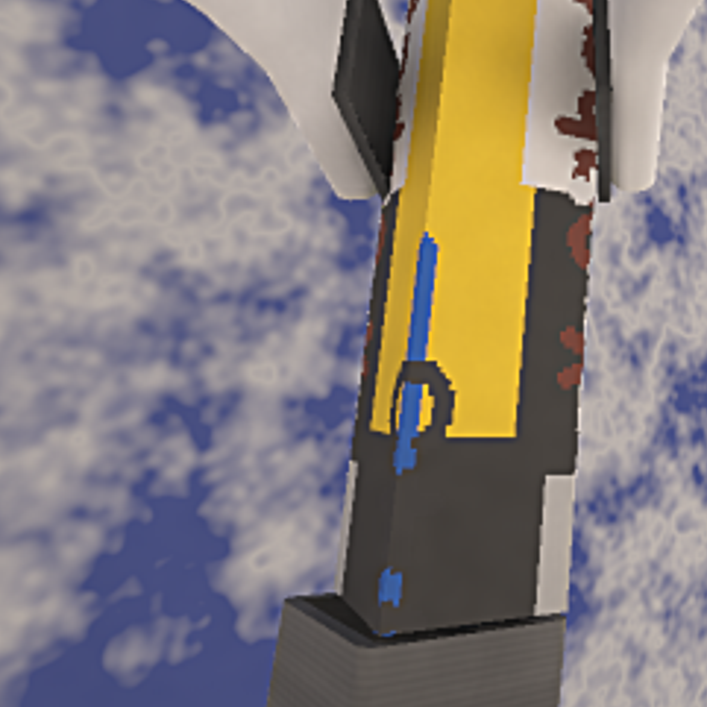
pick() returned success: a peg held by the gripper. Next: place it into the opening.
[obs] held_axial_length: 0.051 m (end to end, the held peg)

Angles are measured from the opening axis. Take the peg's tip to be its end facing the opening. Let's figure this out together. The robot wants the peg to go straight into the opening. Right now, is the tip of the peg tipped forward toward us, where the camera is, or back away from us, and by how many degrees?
Back away from us, 2 degrees.
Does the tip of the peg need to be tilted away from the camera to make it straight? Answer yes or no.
no
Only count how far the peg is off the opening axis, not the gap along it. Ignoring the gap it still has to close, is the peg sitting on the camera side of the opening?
Yes
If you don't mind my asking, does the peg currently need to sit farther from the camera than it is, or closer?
farther
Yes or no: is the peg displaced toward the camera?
Yes
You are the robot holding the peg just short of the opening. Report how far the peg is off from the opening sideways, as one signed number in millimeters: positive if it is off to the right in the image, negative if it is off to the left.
+1.5 mm
